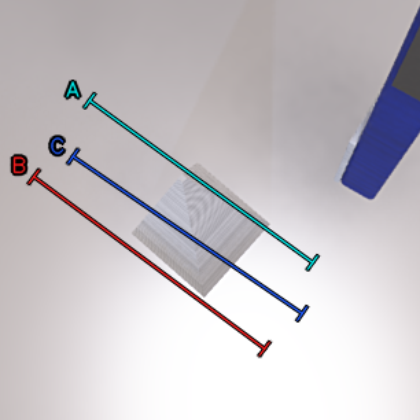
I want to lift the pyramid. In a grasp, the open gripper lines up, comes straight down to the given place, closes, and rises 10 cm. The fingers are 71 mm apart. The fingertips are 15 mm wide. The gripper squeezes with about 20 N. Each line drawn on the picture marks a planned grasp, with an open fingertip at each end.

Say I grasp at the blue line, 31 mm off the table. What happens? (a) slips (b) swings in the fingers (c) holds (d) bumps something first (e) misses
c
